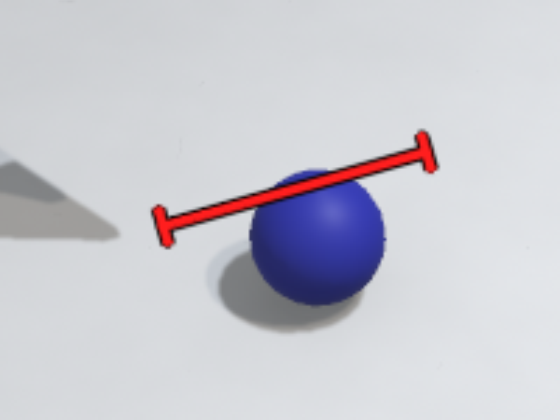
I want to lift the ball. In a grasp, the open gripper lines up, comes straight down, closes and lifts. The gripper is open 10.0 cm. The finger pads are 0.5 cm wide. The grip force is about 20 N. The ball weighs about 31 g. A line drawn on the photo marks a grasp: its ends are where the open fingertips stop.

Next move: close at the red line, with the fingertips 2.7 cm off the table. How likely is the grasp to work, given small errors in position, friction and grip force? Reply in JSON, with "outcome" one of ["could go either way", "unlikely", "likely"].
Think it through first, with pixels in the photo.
Open fingertips: (163, 226) and (426, 152)
Way in: clear.
The fingers overlap it by 0.7 cm from their tips.
They only catch its edge, so the first finger pushes it aside.
Answer: {"outcome": "unlikely"}
